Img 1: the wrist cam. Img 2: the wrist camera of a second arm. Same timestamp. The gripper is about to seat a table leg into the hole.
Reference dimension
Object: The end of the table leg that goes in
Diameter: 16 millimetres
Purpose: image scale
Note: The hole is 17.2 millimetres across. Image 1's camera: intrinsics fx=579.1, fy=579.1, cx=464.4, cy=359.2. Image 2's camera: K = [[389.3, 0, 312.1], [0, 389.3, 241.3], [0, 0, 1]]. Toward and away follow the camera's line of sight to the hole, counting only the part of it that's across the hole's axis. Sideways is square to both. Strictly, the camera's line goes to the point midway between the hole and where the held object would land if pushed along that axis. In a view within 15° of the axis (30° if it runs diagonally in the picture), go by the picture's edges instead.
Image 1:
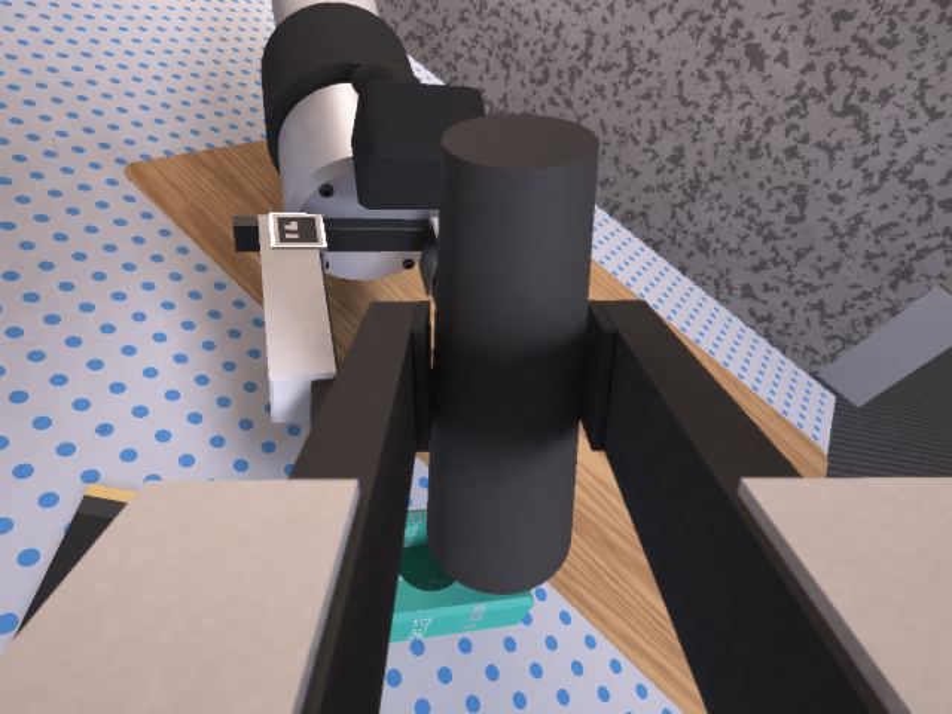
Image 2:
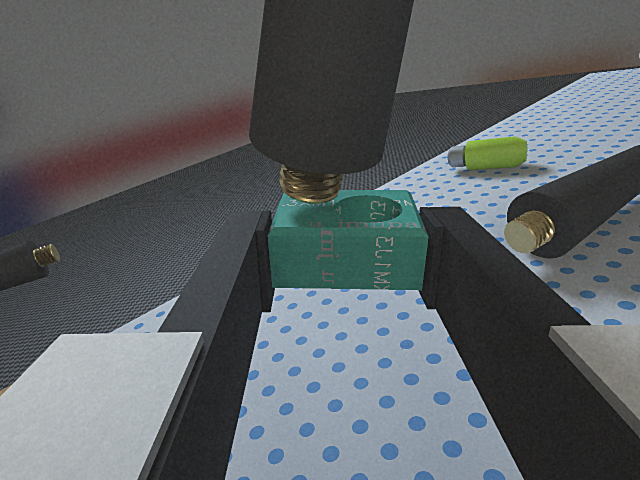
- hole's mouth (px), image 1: (429, 555)
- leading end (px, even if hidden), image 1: (496, 558)
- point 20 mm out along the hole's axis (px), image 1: (445, 515)
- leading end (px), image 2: (309, 188)
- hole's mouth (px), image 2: (367, 207)
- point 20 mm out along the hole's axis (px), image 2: (371, 126)
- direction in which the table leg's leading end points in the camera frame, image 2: [-0.14, 0.77, 0.62]
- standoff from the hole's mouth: 3.8 mm
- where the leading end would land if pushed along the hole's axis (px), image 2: (309, 201)
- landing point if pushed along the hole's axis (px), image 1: (492, 565)
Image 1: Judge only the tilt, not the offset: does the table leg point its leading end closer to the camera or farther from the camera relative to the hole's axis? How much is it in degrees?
closer, 2 degrees
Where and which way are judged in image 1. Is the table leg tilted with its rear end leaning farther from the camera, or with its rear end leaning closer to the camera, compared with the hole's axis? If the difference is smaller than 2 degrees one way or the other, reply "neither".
neither
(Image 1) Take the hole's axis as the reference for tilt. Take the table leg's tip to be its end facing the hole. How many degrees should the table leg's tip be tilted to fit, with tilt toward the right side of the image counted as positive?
-14°
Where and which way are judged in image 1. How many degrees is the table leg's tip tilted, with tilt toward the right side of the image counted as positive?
14°
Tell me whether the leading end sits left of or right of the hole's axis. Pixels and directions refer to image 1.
right
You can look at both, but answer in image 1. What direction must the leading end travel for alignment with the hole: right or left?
left
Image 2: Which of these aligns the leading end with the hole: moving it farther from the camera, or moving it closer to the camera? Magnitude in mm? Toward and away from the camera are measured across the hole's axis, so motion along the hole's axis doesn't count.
closer, 4.4 mm
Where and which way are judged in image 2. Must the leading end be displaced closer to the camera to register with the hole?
yes
